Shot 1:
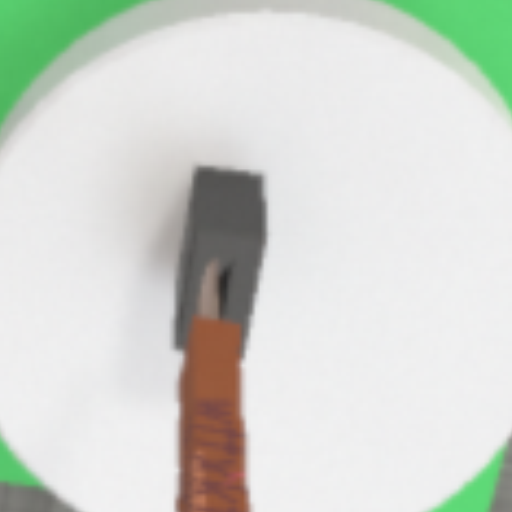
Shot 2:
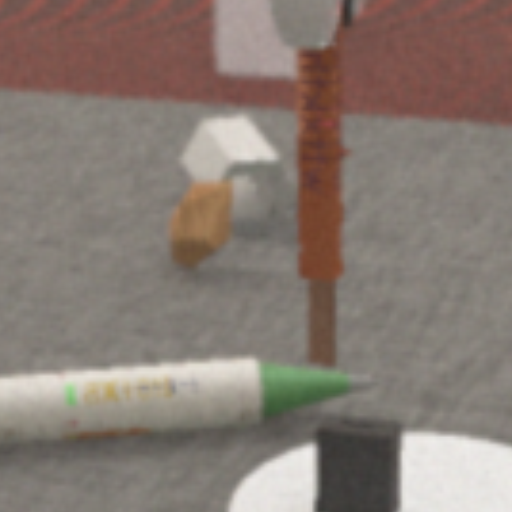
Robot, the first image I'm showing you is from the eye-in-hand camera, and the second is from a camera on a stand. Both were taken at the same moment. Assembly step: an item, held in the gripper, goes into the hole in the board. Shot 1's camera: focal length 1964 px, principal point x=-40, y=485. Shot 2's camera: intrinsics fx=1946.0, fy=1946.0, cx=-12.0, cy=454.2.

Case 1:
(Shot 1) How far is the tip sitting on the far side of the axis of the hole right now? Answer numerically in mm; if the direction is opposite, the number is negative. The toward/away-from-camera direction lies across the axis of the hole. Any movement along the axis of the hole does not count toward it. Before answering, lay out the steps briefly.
Shot 1: tip at x=206, y=282, hole at x=219, y=295
Shot 2: tip at x=321, y=365, hole at x=359, y=424
Let g be the gap along the axis, d the offset away from shot 1's camera, and s the offset to the right in shot 1
s ≈ -1.1 mm
In shot 1 it looks -1.1 mm out along the axis: 0.41 g + 0.91 d + 0.01 s = -1.1
In shot 2 it looks 9.0 mm out along the axis: 0.91 g - 0.04 d + 0.41 s = 9.0
Solving: g = 10.1 mm, d = -5.8 mm
So: -5.8
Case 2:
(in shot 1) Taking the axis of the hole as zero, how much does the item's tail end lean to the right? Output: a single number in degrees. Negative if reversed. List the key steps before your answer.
Tip at x=206, y=282
30 mm back along its center line: x=210, y=448
If it were straight, that would be at x=205, y=456
The difference has a component of 5.1 px to the right
At about 14.61 px/mm, that's 5.1 / 14.61 = 0.3 mm
Its tail end leans asin(0.3 / 30) = 1° that way, so its tip points to the left
So: +1
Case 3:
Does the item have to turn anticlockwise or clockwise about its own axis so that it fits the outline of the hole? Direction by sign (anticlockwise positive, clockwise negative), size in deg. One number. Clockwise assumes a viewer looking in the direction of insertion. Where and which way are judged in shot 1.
+4
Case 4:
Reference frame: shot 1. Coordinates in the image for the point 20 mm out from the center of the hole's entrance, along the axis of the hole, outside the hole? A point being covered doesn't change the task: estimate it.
x=220, y=398
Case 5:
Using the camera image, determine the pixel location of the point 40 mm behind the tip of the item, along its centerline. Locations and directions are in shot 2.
x=319, y=108
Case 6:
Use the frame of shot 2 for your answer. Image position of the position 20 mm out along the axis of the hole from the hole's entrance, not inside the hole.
x=361, y=303
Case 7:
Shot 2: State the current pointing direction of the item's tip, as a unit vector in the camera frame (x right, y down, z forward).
[0.08, 0.91, 0.41]
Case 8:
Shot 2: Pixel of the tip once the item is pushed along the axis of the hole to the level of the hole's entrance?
x=320, y=425
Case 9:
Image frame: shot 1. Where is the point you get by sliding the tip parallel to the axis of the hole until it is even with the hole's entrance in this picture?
x=207, y=235
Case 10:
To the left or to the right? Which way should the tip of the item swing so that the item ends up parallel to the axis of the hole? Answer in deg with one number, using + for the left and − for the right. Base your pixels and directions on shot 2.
+1
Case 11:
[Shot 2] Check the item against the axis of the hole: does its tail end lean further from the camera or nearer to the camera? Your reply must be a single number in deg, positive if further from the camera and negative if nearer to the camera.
+1
